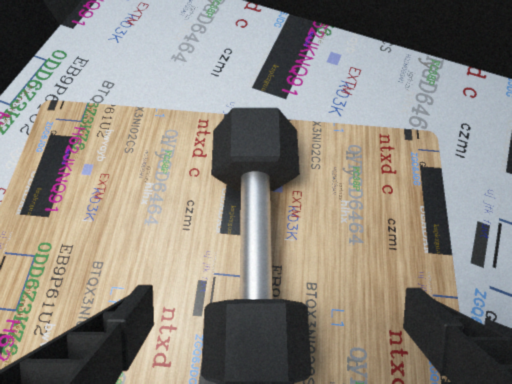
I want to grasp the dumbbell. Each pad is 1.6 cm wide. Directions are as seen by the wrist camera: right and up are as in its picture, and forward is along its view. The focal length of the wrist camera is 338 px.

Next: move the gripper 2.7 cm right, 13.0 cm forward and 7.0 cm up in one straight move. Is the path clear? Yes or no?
No

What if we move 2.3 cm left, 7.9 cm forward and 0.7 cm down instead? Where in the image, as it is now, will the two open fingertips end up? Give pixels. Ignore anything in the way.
(154, 275) and (316, 277)

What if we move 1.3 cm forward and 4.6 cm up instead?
(162, 199) and (392, 201)

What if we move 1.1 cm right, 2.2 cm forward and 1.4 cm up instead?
(190, 261) and (407, 263)

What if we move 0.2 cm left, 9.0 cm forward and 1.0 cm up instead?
(190, 248) and (344, 250)
